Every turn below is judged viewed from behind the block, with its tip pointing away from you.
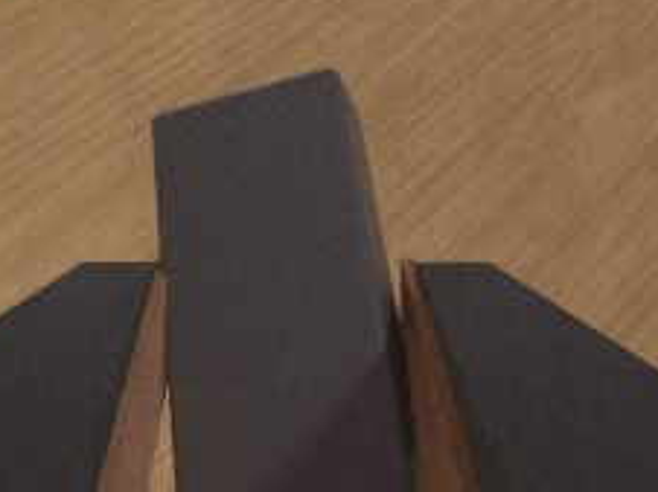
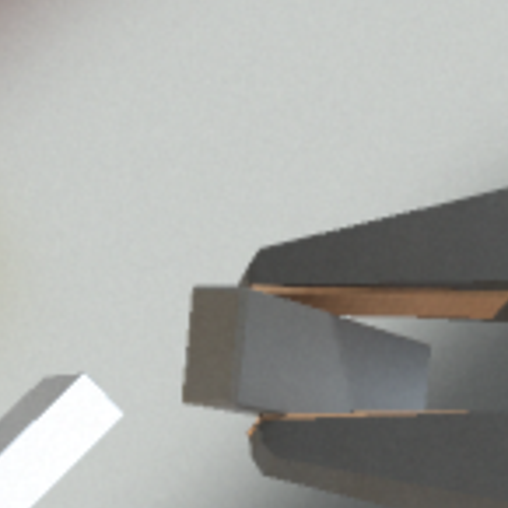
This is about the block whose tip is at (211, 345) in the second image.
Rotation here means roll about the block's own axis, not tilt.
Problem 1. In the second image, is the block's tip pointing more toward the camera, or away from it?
Toward
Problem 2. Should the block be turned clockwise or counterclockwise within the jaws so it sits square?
Clockwise
